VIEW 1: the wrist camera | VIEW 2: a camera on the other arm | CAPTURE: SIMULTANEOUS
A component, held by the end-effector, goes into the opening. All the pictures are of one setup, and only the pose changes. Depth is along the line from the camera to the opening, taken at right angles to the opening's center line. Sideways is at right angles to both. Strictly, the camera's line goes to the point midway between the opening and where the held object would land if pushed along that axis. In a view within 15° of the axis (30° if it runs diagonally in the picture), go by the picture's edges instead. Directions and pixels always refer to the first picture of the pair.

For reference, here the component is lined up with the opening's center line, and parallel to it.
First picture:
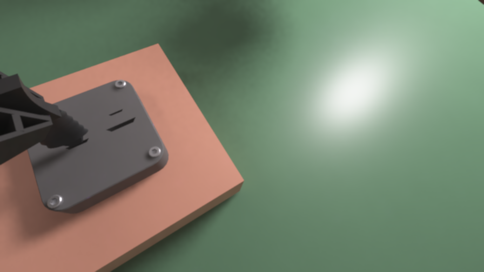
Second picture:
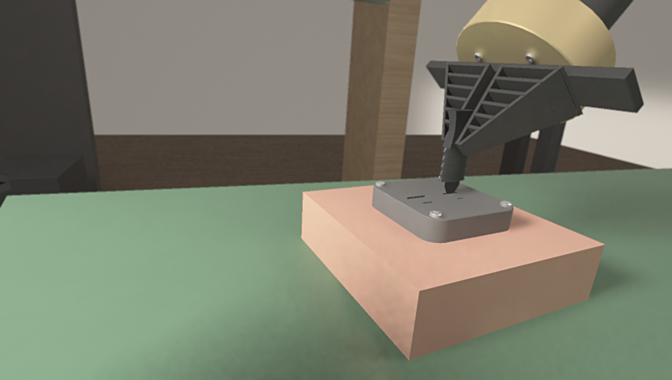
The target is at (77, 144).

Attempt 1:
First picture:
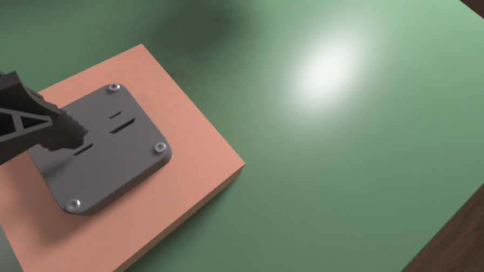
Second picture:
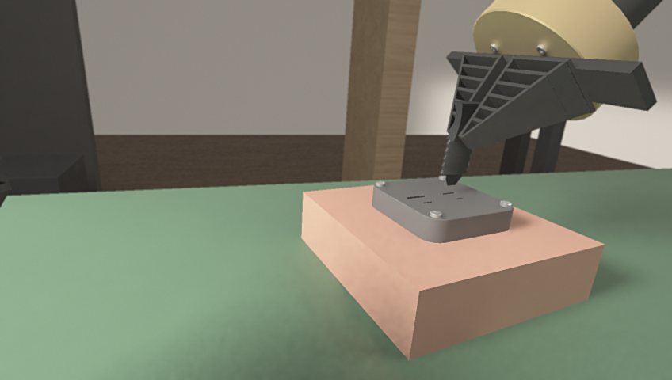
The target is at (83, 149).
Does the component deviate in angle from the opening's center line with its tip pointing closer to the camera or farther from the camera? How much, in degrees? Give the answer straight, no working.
closer, 5°
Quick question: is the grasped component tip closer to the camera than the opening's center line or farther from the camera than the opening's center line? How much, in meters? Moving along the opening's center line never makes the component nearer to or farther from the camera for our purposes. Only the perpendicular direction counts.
0.0000 m
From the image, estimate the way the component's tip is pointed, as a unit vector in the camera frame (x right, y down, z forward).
[-0.05, 0.46, 0.89]

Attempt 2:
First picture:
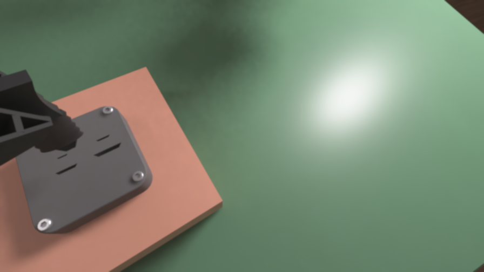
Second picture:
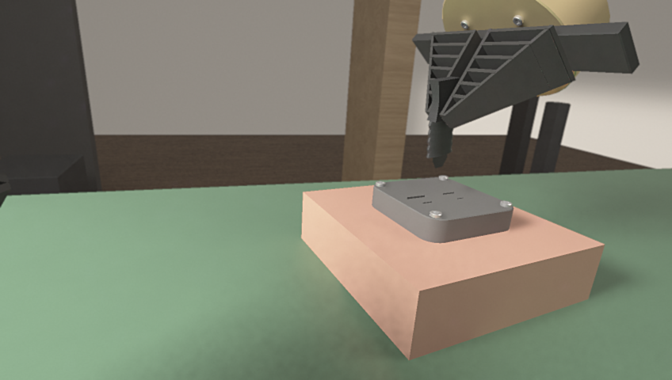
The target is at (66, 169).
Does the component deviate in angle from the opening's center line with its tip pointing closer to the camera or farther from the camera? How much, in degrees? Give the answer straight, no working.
farther, 2°
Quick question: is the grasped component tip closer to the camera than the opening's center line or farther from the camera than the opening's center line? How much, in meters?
closer, 0.0060 m
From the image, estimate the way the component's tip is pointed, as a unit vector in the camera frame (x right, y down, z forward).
[-0.17, 0.50, 0.85]

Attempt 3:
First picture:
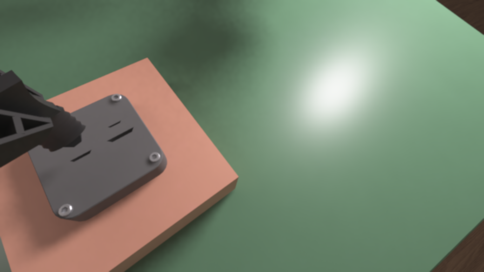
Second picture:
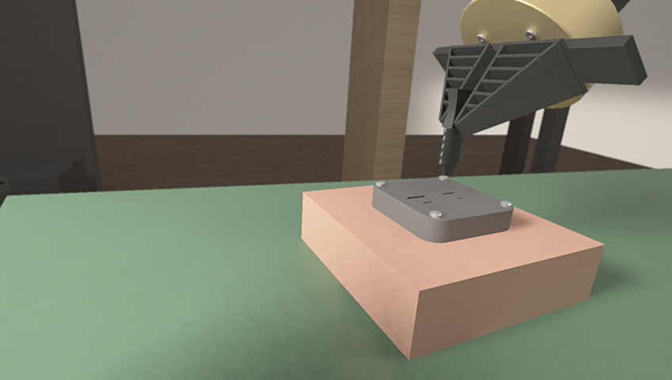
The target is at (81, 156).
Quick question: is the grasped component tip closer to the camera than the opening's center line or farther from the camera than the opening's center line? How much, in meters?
closer, 0.0012 m
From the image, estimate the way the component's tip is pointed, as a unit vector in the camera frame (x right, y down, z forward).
[-0.09, 0.41, 0.91]

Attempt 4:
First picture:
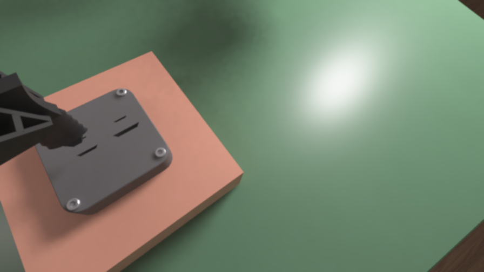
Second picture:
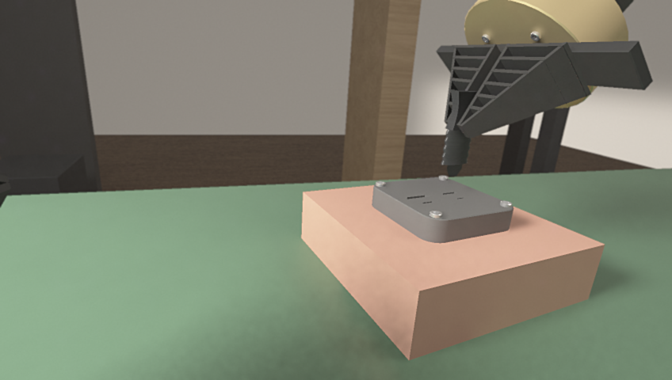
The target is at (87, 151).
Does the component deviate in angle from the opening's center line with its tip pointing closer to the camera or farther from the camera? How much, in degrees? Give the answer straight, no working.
0°
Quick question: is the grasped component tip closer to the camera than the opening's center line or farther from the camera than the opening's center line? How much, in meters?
0.0000 m
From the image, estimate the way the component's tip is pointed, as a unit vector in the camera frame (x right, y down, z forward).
[-0.09, 0.41, 0.91]

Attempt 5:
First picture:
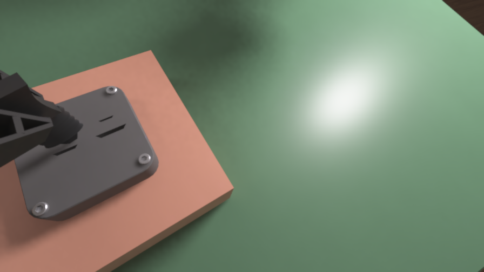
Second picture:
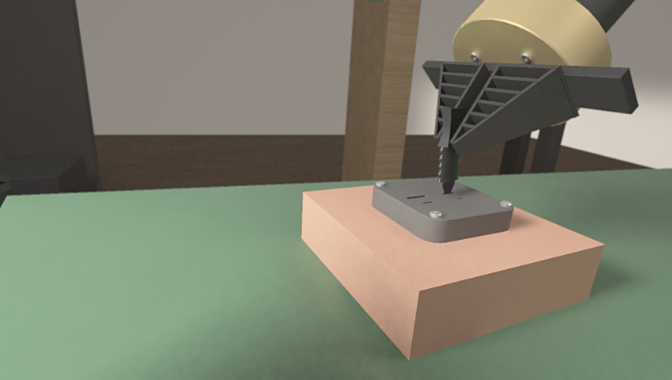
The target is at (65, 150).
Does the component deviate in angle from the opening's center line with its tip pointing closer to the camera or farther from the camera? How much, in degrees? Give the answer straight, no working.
farther, 5°
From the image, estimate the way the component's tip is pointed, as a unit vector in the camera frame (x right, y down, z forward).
[-0.18, 0.36, 0.92]
